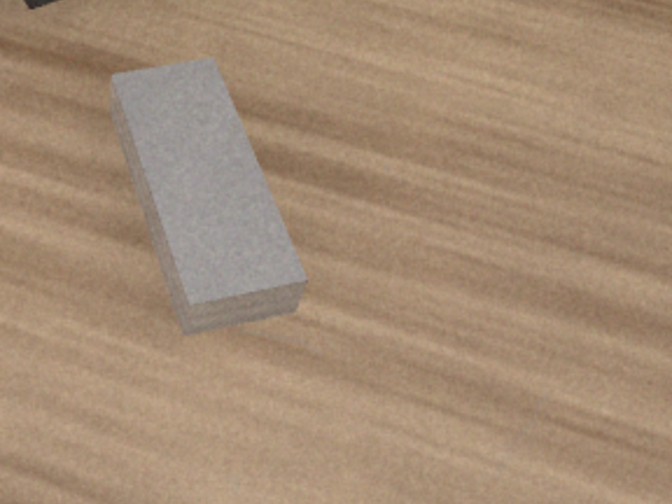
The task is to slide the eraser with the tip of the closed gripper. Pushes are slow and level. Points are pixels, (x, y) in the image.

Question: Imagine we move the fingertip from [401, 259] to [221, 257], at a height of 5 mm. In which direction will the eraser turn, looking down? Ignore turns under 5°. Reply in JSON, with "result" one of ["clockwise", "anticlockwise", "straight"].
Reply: {"result": "clockwise"}
